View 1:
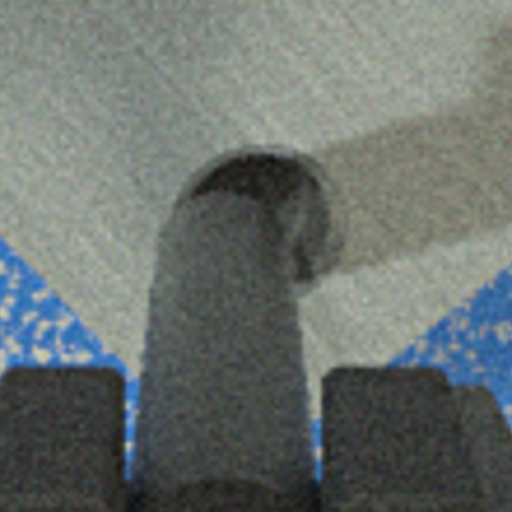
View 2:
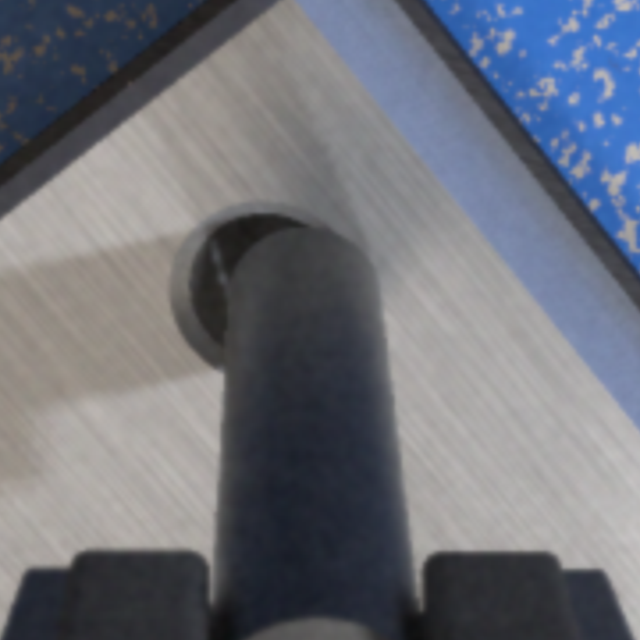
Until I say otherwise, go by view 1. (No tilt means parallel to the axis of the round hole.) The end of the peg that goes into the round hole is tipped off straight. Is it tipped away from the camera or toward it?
away
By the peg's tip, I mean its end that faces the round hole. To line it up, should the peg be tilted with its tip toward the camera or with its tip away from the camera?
Tilt it 6° with its tip toward the camera.
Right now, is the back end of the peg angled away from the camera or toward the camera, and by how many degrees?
Toward the camera, 6 degrees
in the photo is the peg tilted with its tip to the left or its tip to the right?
right
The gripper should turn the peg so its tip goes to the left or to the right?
So the tip goes to the left.
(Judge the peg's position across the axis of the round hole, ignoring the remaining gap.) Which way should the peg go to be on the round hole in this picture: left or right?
right
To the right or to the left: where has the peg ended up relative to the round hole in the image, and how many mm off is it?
To the left, 4.0 mm
